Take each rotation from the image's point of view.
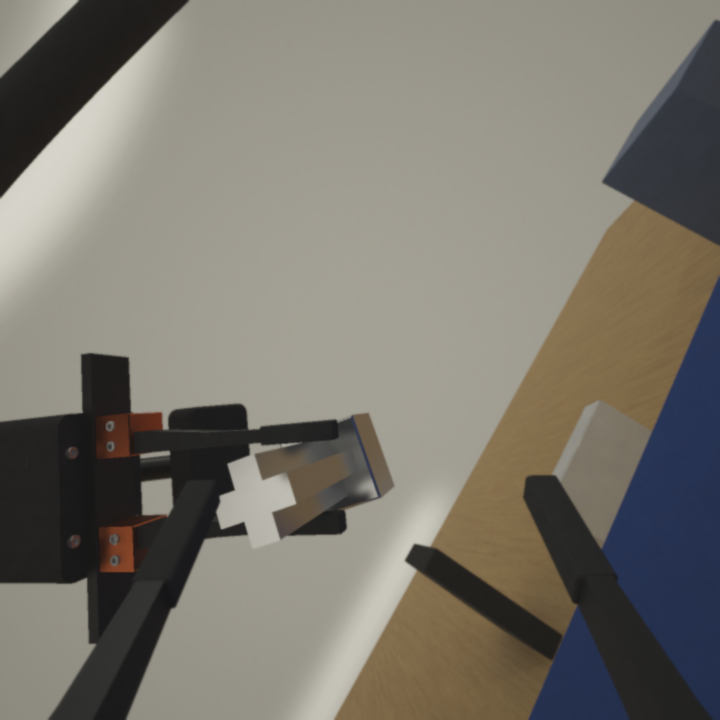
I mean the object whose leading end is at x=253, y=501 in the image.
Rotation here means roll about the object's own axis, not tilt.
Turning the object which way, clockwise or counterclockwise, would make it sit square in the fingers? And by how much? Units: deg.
14.6° clockwise
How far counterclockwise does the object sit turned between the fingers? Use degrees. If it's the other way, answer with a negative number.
+14.6
